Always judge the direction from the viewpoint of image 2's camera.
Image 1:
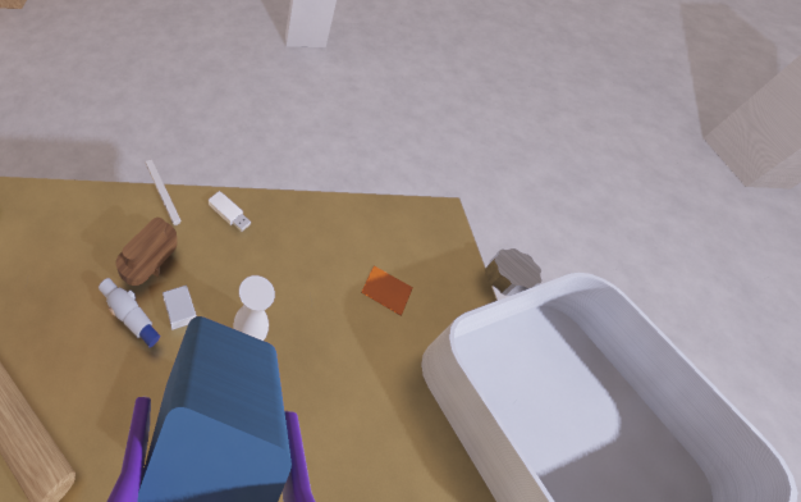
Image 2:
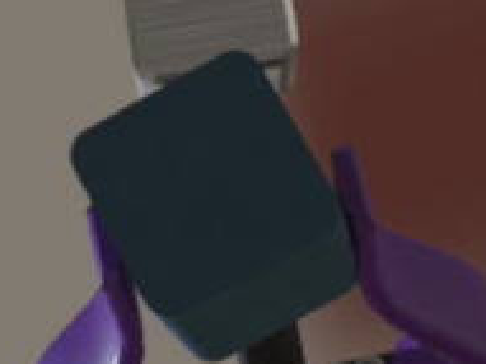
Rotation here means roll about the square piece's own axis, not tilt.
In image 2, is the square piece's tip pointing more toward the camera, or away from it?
Toward
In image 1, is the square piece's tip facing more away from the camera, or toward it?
Away
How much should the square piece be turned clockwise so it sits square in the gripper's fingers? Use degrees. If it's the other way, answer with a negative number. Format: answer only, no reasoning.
15
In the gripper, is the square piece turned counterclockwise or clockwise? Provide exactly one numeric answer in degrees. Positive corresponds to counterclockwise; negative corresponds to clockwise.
15
